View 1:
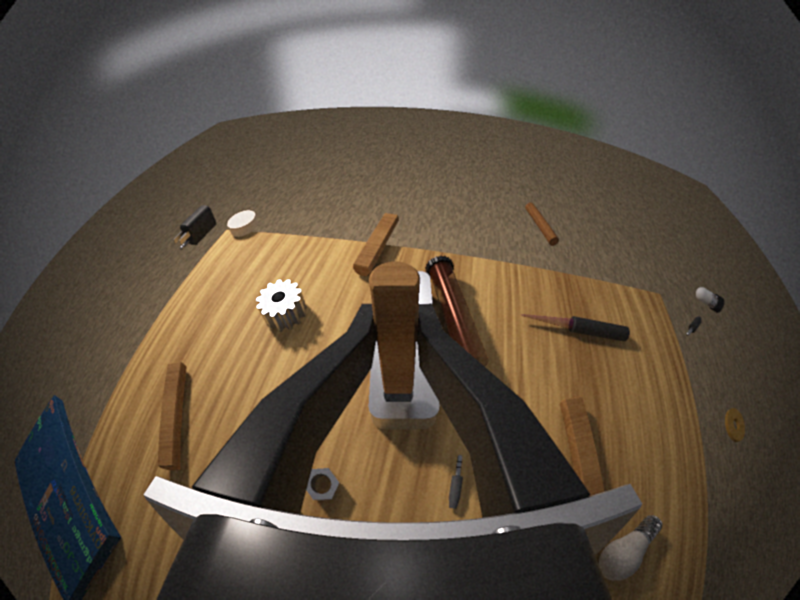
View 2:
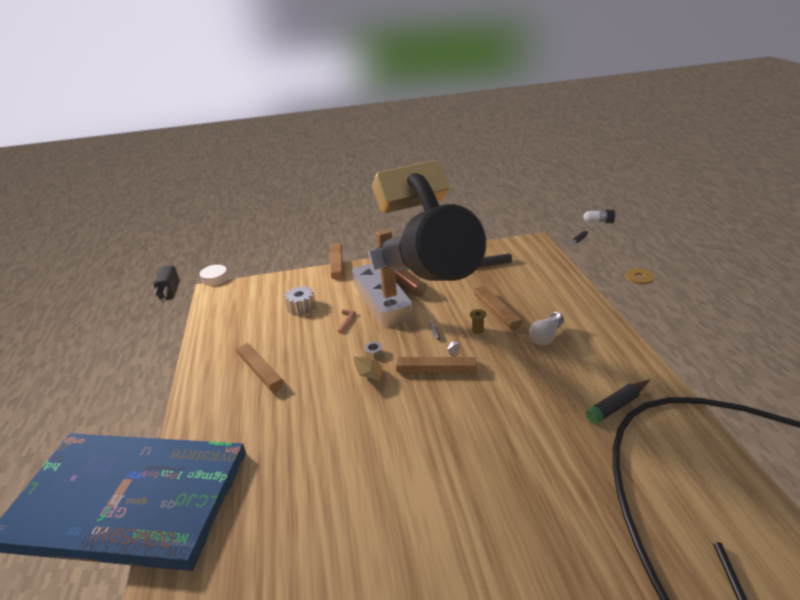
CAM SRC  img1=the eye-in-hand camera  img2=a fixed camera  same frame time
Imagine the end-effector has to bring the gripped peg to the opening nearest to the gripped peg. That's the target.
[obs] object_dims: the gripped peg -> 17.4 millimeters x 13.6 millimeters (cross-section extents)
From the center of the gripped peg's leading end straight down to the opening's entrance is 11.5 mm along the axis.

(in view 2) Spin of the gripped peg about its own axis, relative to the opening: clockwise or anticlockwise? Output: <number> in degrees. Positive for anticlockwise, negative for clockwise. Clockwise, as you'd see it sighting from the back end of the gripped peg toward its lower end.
0
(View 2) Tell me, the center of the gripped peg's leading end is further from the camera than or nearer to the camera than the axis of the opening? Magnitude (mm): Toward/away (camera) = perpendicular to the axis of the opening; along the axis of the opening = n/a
0.1 mm nearer
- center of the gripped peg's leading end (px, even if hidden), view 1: (398,386)
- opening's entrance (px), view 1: (398,393)
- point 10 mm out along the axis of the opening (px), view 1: (398,387)
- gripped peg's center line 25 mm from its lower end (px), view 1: (397,365)
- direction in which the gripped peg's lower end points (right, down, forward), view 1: [0.01, 0.65, 0.76]
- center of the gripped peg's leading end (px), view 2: (390,295)
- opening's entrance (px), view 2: (390,303)
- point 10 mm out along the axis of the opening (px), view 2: (390,296)
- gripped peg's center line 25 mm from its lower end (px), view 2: (388,278)
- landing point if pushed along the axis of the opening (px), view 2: (390,303)
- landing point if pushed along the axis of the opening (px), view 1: (398,394)
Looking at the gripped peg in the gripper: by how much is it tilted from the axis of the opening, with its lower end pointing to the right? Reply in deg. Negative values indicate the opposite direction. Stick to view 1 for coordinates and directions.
0
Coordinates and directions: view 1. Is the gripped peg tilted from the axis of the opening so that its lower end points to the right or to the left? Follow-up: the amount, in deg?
0°
